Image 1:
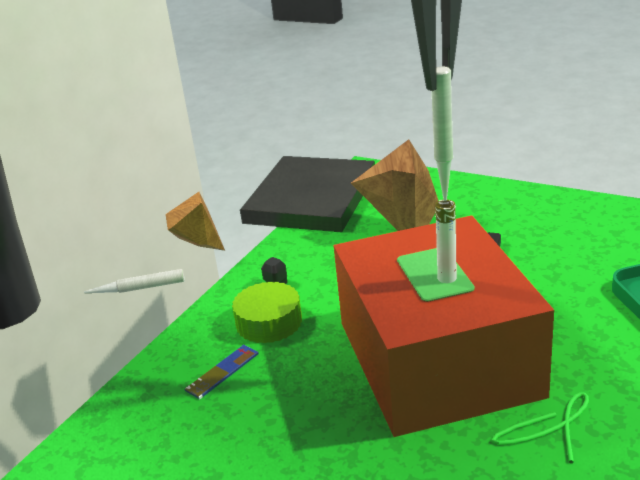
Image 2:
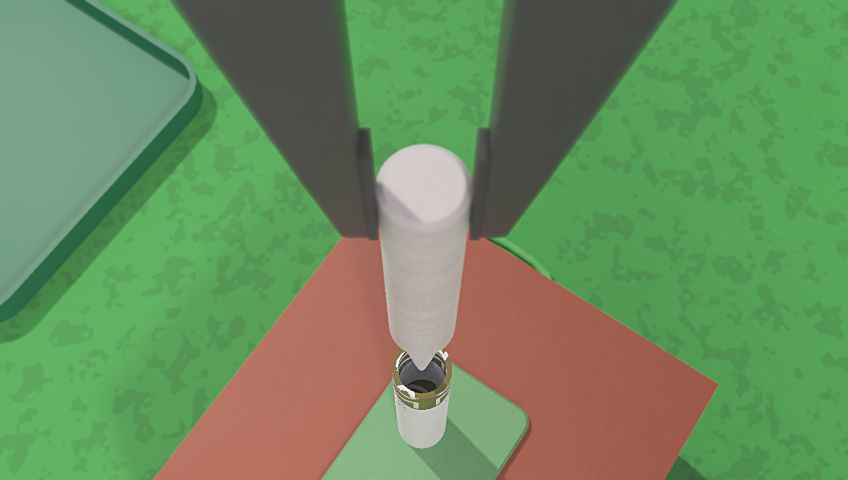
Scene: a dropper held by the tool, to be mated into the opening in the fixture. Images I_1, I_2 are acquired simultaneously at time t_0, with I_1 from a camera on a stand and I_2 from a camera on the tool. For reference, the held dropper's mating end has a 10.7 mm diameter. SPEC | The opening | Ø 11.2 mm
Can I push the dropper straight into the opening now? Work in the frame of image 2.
Yes. It's lined up and straight, so guide it straight in.
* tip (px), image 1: [445, 200]
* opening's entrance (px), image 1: [445, 204]
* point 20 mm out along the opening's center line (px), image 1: [444, 178]
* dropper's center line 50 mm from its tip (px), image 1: [442, 134]
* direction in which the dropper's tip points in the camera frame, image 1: [0.11, 0.86, 0.50]
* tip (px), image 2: [421, 365]
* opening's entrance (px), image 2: [422, 369]
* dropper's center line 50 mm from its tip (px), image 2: [422, 295]
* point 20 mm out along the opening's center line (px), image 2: [422, 344]
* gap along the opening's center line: 3.2 mm
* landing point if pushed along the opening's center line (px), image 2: [421, 369]
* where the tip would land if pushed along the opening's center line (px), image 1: [445, 204]
